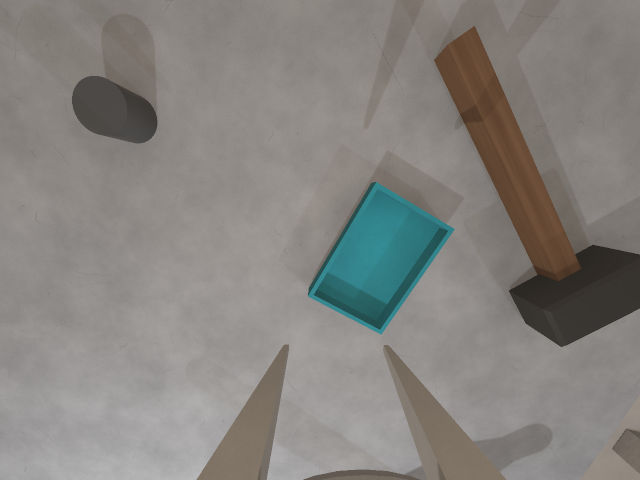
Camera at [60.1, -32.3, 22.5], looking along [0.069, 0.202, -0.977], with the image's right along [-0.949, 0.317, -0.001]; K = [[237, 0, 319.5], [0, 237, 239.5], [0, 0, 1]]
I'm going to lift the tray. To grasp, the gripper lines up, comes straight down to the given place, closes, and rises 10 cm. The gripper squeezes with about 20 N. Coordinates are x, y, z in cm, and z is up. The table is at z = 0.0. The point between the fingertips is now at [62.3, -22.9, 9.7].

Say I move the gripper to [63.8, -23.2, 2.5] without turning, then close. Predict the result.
The fingers miss it, and close on air.

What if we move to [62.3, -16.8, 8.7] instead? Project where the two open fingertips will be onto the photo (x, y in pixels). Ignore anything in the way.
[320, 410] and [402, 410]

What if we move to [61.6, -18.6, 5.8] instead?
[321, 357] and [392, 358]

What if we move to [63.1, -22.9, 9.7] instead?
[276, 350] and [370, 351]

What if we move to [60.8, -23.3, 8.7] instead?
[310, 325] and [399, 326]
